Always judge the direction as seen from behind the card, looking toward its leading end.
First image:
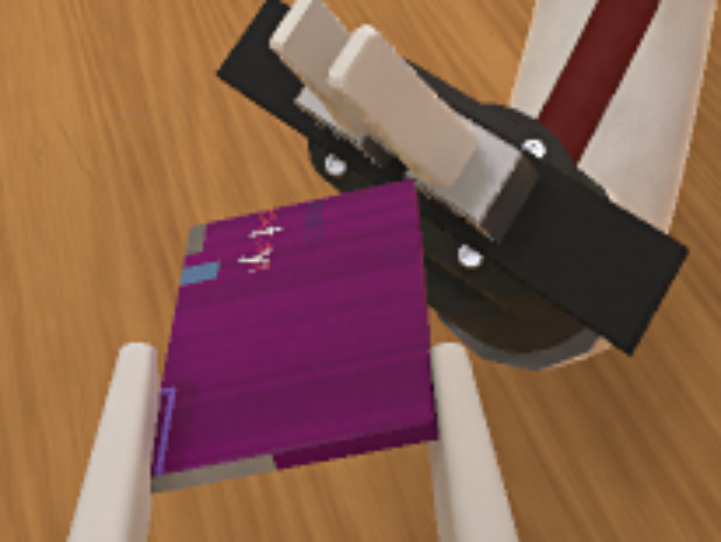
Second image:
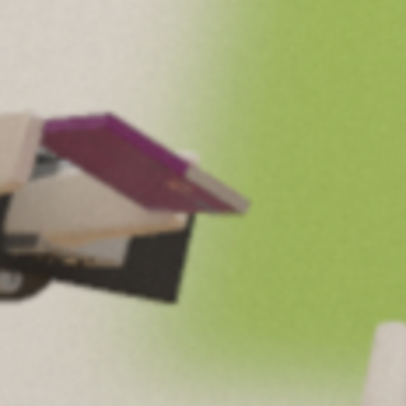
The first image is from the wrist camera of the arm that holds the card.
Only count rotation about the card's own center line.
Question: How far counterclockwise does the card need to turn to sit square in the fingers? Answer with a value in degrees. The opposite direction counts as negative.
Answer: -16
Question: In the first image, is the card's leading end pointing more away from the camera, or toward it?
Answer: away
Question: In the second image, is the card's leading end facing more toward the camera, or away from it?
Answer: toward
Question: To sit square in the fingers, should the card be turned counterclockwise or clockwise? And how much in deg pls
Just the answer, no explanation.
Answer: clockwise, 16°
